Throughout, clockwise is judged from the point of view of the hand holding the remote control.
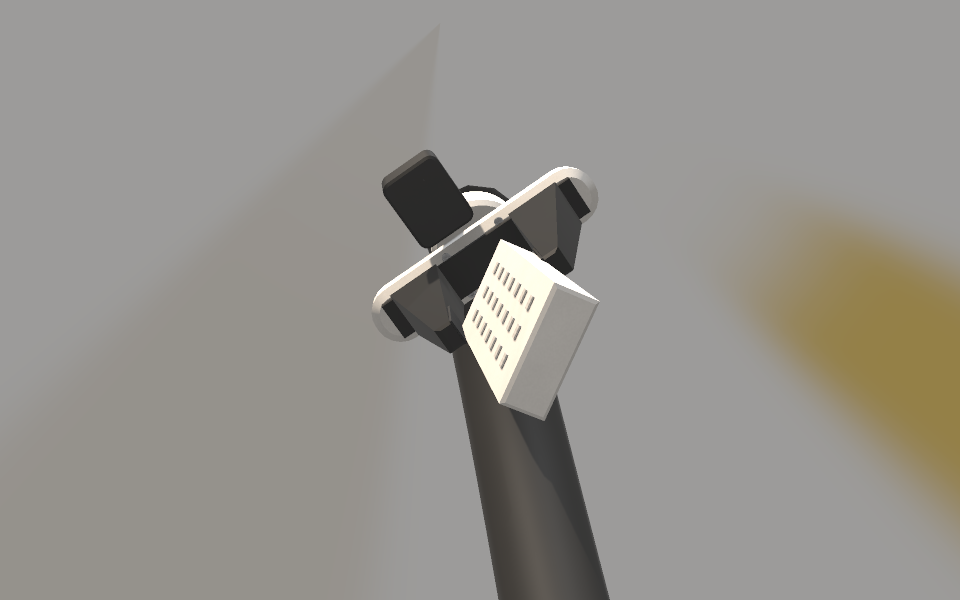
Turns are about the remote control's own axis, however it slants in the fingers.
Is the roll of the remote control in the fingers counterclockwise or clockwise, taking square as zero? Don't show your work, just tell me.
Clockwise

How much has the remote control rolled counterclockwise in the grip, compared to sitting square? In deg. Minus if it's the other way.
-32
